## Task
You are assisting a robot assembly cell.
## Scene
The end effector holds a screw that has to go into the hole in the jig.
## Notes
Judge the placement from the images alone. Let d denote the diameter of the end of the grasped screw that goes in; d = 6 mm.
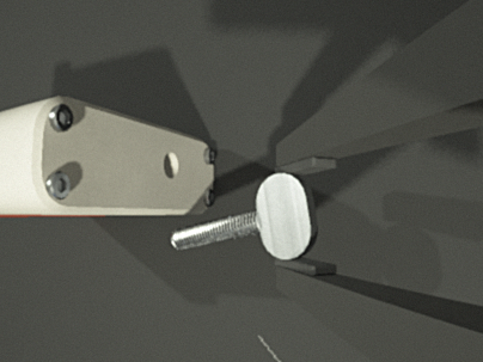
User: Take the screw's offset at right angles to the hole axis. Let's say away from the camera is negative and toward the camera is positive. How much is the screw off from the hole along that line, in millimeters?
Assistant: -1.9 mm
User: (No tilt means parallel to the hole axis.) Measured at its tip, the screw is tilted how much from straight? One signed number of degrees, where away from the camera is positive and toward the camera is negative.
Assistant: +16°
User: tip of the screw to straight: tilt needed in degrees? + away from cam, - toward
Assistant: -16°
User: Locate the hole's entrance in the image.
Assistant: (170, 165)
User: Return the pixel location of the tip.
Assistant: (178, 239)
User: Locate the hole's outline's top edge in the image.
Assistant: (170, 152)
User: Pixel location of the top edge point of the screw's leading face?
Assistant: (177, 229)
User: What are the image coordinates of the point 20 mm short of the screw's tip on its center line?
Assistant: (230, 228)
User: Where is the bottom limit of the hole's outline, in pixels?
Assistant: (170, 178)
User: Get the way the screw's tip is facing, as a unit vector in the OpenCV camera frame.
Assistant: [-0.81, 0.17, 0.56]
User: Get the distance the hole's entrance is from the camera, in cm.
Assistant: 12.2 cm
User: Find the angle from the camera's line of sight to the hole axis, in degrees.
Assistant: 57
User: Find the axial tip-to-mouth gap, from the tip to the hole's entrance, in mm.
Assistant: 1.0
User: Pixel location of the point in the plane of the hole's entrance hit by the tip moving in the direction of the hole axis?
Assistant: (175, 239)
